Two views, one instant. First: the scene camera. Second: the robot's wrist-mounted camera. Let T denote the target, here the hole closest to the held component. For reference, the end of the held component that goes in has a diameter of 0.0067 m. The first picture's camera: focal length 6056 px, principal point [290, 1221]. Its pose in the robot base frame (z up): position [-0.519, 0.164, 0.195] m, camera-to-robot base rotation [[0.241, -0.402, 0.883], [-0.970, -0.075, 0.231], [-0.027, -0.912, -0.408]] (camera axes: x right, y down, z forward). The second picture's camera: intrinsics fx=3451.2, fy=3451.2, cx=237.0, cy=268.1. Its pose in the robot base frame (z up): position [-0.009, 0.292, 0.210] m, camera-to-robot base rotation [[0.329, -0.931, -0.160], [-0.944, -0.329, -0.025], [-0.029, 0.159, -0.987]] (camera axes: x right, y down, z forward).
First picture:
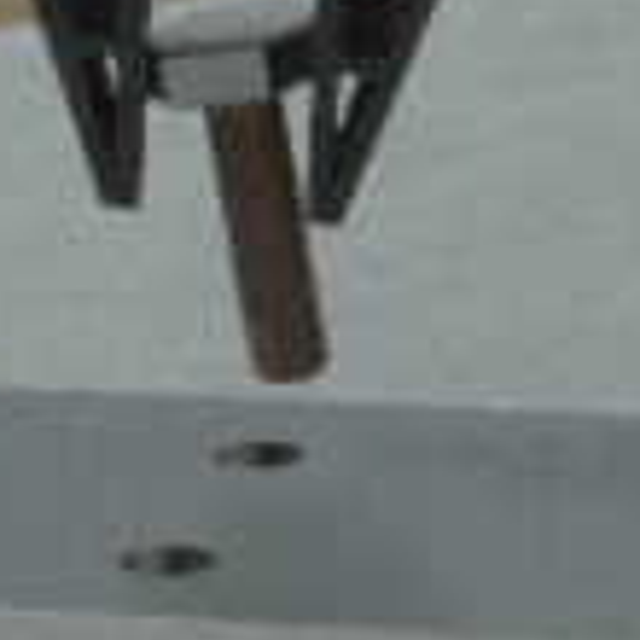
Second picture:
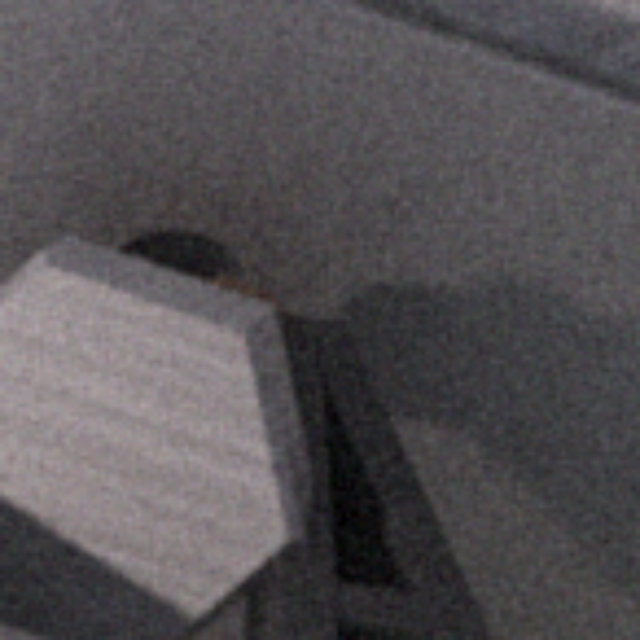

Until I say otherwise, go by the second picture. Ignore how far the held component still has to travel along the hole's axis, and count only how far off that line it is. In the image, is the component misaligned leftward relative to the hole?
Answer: No

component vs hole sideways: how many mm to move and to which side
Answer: 3.0 mm, left

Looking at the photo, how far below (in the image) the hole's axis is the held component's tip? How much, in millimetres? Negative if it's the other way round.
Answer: 0.5

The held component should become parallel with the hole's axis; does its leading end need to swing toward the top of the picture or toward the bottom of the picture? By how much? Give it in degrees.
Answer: Up, 1°

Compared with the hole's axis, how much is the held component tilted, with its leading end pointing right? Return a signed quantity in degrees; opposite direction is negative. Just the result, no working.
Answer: 8

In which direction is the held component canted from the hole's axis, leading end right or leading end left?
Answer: Right
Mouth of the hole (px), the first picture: [259, 455]
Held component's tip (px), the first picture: [292, 375]
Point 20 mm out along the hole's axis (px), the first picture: [252, 224]
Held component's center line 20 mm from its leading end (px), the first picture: [250, 145]
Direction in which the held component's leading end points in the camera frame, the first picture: [0.17, 0.90, 0.39]
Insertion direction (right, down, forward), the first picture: [0.03, 0.91, 0.41]
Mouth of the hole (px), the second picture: [173, 310]
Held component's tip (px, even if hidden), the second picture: [230, 346]
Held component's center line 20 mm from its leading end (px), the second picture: [144, 422]
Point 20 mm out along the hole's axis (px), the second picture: [151, 389]
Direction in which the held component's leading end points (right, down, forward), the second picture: [0.17, -0.13, 0.98]
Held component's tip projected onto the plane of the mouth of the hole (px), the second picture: [234, 321]
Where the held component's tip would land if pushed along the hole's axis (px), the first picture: [294, 455]

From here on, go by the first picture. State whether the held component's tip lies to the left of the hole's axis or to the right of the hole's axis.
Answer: Right
